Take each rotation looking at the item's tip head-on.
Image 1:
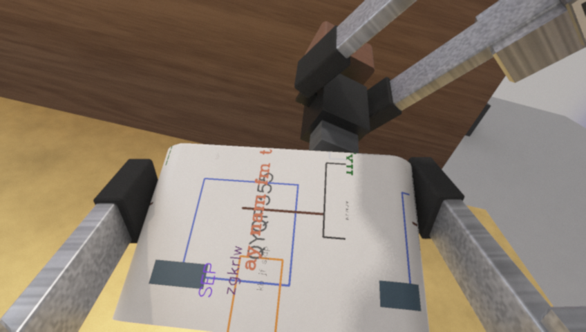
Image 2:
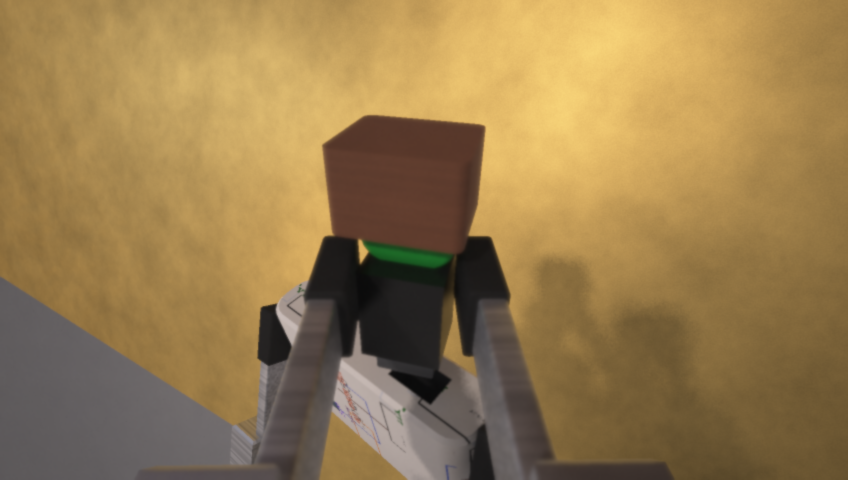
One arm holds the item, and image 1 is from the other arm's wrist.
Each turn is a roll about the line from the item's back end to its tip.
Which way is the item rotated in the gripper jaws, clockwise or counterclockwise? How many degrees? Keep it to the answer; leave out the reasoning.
counterclockwise, 16°
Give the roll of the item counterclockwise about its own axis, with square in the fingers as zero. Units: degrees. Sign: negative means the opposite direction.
16
